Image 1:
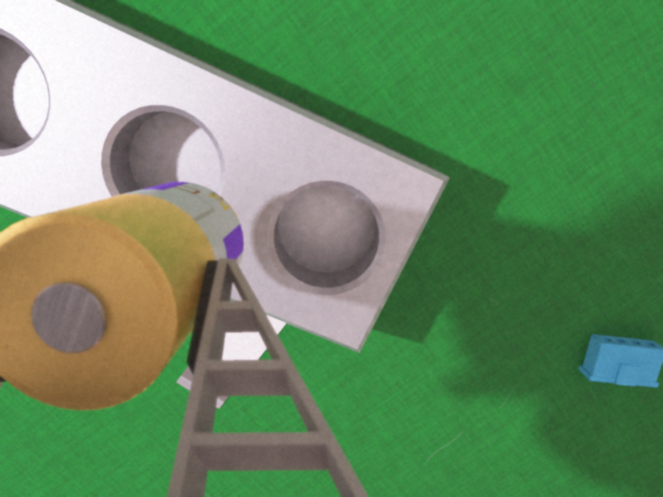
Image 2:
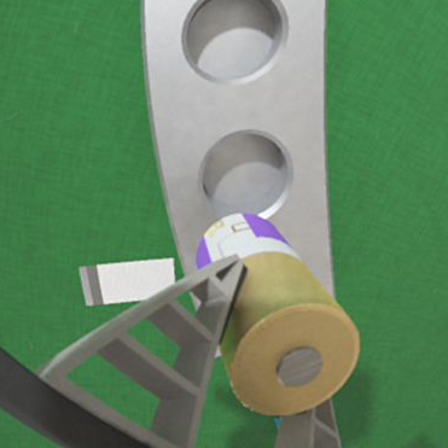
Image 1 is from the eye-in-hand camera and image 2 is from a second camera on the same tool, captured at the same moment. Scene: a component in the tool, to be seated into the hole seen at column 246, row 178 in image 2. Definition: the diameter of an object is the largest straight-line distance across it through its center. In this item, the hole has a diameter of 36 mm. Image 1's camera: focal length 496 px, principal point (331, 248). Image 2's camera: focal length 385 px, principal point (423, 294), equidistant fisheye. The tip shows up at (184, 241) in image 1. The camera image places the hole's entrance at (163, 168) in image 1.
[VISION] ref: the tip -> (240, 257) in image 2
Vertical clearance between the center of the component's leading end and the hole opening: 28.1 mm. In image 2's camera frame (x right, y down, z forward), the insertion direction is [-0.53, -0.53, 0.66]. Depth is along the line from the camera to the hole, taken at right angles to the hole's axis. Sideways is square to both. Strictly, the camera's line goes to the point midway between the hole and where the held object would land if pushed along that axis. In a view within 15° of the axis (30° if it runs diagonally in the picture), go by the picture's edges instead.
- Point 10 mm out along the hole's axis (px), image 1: (152, 172)
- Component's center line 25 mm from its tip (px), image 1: (152, 262)
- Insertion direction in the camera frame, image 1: [-0.01, -0.27, 0.96]
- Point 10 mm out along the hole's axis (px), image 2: (250, 185)
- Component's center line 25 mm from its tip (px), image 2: (257, 291)
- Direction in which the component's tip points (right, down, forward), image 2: [-0.58, -0.48, 0.65]
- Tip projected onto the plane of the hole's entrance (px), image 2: (230, 226)
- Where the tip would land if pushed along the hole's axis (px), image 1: (208, 219)

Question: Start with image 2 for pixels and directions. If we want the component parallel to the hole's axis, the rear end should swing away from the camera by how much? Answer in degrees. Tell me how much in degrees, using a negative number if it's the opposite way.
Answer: 1

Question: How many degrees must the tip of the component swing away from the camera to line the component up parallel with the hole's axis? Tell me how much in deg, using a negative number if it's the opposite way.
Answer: -1

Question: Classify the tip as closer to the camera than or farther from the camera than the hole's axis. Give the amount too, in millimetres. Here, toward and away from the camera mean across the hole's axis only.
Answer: 16.7 mm farther

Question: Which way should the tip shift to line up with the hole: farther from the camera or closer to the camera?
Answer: Closer
